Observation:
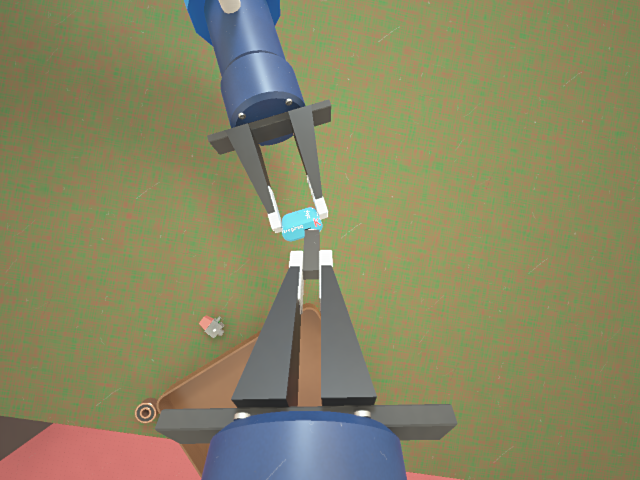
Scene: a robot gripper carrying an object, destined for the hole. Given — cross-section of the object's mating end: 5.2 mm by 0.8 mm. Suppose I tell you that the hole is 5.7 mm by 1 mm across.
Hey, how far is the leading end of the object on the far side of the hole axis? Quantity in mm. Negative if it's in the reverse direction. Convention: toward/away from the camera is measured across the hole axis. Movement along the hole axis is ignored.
-2.6
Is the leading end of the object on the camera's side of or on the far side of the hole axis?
camera's side
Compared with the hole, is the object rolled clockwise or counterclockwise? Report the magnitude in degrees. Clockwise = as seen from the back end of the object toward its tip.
Can't tell exactly from this view: probably between 37° clockwise and 5° clockwise. A closer look or another angle would help.
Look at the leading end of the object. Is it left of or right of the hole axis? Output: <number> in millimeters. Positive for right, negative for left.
3.0
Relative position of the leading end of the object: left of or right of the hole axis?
right
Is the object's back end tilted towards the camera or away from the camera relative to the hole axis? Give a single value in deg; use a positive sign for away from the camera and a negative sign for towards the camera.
18
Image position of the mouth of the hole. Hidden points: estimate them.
(307, 229)
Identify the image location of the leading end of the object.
(312, 229)
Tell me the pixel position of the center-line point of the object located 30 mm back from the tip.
(311, 264)
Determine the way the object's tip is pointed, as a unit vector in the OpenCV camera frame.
[-0.01, -0.68, 0.73]
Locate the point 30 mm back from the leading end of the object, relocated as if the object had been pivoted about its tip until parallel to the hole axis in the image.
(318, 248)
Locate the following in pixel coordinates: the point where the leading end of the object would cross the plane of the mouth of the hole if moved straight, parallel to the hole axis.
(310, 224)
